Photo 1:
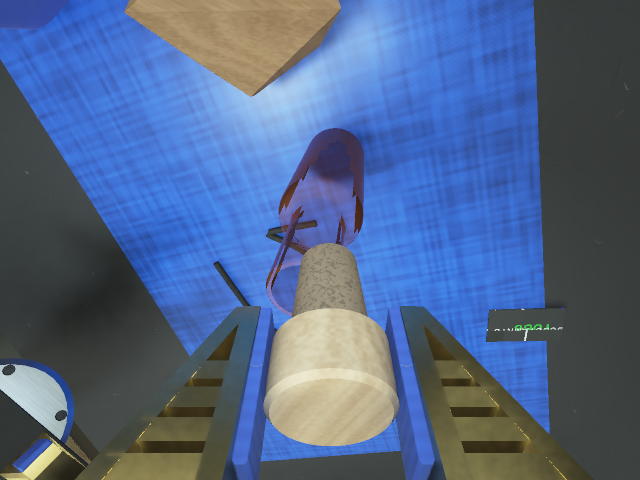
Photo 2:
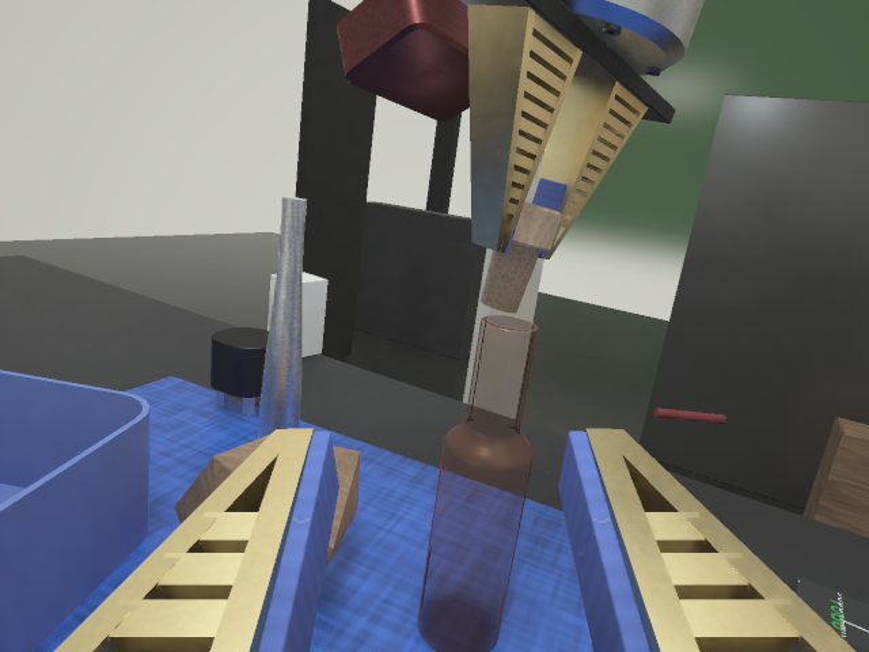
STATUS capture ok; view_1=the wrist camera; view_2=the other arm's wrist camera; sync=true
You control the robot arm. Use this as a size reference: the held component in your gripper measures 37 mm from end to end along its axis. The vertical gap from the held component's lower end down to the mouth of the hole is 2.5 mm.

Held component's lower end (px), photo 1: (328, 265)
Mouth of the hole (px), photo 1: (301, 291)
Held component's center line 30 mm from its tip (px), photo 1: (330, 375)
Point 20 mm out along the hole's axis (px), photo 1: (287, 348)
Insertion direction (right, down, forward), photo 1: [0.10, -0.48, 0.87]
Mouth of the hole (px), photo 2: (509, 323)
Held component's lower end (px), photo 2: (498, 306)
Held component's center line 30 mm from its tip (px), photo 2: (524, 224)
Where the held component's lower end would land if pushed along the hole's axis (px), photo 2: (497, 313)
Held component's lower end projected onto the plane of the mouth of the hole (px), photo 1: (329, 260)

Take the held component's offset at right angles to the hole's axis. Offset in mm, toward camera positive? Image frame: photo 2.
-11.6 mm

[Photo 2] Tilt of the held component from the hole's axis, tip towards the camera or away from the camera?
Towards

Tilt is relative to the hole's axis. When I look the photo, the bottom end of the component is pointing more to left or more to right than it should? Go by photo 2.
left

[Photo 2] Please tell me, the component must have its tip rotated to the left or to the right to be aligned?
To the right.

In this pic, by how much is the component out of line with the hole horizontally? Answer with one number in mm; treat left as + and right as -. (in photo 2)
+4.8 mm

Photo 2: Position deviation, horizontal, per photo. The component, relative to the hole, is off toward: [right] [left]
Left

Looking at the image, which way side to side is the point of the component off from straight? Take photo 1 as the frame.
Left

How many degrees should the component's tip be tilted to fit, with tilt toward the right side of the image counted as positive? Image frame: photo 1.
6.8°
